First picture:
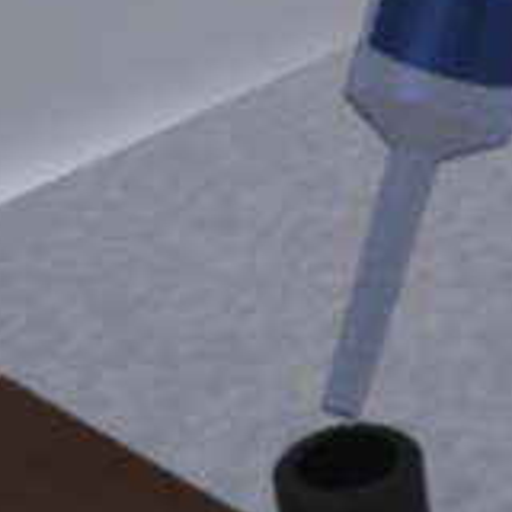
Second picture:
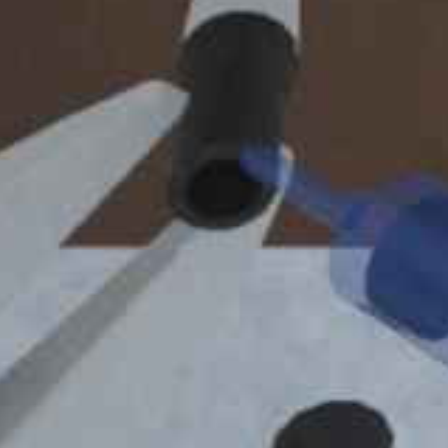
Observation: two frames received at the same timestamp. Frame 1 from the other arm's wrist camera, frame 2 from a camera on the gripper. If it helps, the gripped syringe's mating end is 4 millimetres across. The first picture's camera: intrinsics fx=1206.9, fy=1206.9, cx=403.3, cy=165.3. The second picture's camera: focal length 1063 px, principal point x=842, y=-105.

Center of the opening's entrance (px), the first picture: x=346, y=459
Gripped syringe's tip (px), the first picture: x=339, y=413
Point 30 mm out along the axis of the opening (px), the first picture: x=287, y=63
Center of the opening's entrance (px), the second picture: x=223, y=188
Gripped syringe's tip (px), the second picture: x=254, y=158
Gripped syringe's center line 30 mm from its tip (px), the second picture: x=428, y=260
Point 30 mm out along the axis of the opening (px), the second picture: x=202, y=355
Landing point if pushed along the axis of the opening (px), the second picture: x=254, y=154
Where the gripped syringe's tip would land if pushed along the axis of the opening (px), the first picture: x=341, y=425

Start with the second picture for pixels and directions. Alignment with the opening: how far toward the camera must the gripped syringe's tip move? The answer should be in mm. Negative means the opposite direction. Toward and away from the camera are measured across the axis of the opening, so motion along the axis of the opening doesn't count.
-4.3

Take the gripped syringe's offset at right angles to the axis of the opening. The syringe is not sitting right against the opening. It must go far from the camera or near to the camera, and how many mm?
Far from the camera, by 4.3 mm.

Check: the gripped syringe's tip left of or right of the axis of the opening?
Right

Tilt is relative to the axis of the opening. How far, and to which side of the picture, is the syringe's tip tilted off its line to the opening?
33° to the left

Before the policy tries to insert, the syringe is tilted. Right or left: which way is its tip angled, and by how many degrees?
Left, 33 degrees
